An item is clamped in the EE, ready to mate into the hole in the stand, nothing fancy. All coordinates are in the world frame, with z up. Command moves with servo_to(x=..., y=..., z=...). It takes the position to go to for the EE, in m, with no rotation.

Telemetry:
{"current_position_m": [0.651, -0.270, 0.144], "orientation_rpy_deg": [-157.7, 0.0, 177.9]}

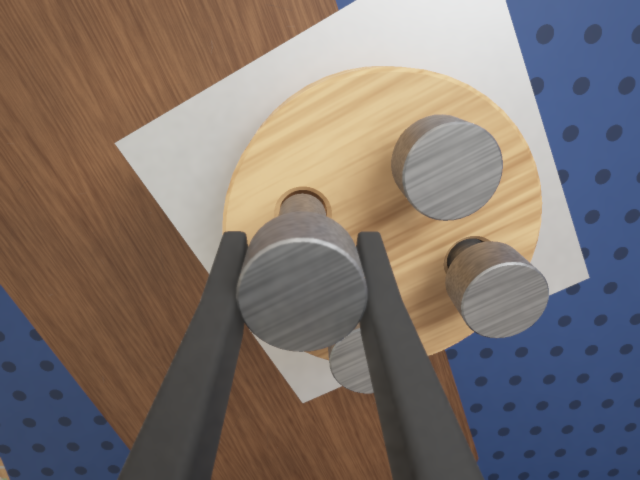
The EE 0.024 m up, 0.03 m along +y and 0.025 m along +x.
servo_to(x=0.676, y=-0.240, z=0.168)
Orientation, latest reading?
[-157.7, 0.0, 177.9]
